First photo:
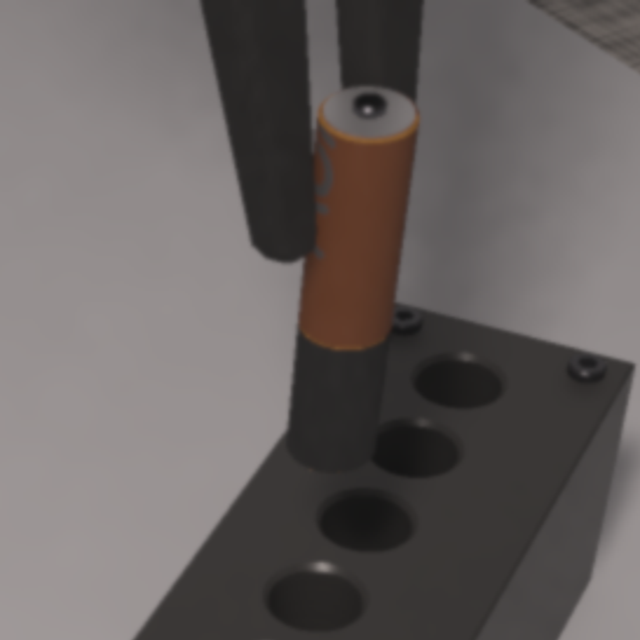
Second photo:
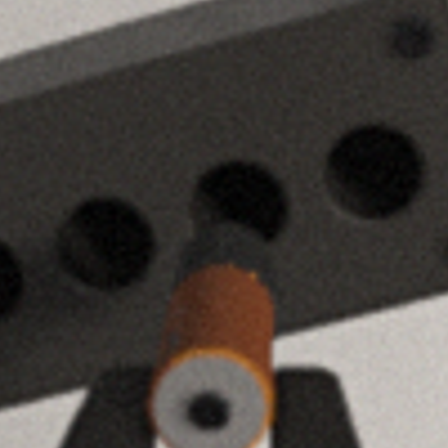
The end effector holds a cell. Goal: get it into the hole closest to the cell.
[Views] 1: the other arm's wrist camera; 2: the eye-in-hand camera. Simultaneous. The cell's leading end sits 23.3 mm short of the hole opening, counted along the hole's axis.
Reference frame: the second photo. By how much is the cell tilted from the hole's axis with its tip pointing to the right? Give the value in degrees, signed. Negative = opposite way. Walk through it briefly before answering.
Tip at (226, 268)
30 mm back along its center line: (216, 356)
If it were straight, that would be at (210, 367)
The difference has a component of 4.0 px to the right
At about 10.85 px/mm, that's 4.0 / 10.85 = 0.4 mm
Its tail end leans asin(0.4 / 30) = 1° that way, so its tip points to the left
=> -1
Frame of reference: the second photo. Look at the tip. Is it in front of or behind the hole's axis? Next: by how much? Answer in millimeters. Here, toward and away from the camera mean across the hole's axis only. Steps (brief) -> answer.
The second photo: tip at (226, 268), hole at (237, 210)
The first photo: tip at (330, 446), hole at (315, 596)
Let g be the gap along the axis, d the offset away from the second photo's camera, and s the offset to the right in the second photo
s ≈ -0.1 mm
In the second photo it looks 6.3 mm out along the axis: 0.28 g + 0.96 d = 6.3
In the first photo it looks 17.7 mm out along the axis: 0.76 g + 0.46 d - 0.46 s = 17.7
Solving: g = 23.4 mm, d = -0.3 mm
=> in front, 0.3 mm
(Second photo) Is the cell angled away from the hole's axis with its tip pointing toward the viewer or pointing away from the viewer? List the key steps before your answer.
If it were straight, the cell would be seen about 18° from end-on
It's seen about 16° from end-on
Its tail end leans 18 - 16 = 2° toward the viewer, so its tip points away from the viewer
=> away
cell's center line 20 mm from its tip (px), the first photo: (346, 305)
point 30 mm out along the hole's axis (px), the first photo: (333, 400)
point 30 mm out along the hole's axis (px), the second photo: (223, 289)
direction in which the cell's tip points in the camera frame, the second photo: [-0.02, -0.34, 0.94]
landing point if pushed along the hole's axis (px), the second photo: (236, 209)
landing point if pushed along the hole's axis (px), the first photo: (316, 597)
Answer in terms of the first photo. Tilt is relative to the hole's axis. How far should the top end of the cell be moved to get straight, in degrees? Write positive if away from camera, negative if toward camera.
+2°
